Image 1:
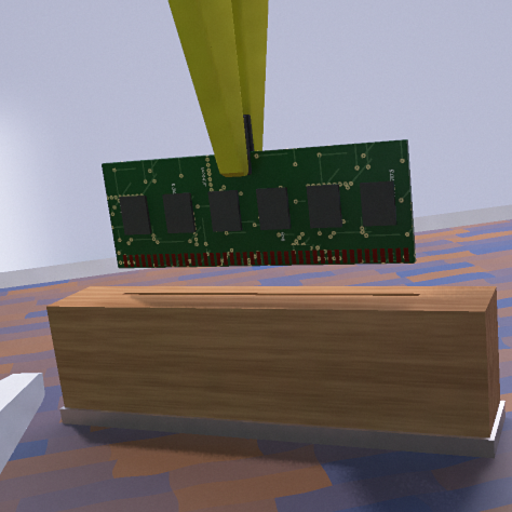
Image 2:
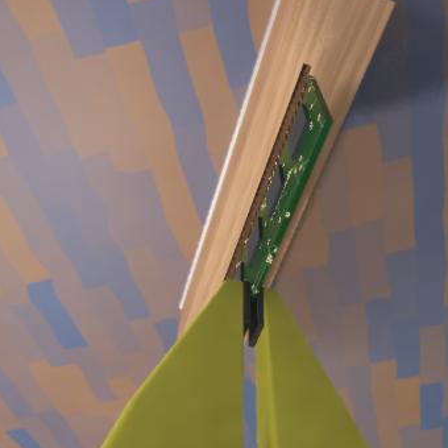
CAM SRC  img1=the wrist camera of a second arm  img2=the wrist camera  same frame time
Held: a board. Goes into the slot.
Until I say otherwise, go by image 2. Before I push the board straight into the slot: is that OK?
Yes. It's lined up and straight, so push it straight in.

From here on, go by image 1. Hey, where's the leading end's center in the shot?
[256, 265]

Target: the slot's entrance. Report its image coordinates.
[260, 294]

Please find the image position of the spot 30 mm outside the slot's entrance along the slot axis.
[247, 184]

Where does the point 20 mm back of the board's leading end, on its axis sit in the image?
[247, 191]

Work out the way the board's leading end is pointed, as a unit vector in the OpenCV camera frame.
[0.11, 0.96, 0.24]

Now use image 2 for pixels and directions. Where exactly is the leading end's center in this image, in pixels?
[249, 236]

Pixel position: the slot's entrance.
[249, 221]

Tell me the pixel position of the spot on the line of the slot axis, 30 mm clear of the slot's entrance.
[249, 281]

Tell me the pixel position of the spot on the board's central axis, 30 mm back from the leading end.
[250, 303]

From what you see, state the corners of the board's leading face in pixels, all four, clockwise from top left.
[304, 83], [311, 86], [211, 343], [206, 341]

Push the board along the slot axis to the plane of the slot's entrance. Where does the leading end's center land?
[249, 222]

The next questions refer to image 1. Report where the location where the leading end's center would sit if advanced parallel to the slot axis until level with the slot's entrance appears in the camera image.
[259, 294]
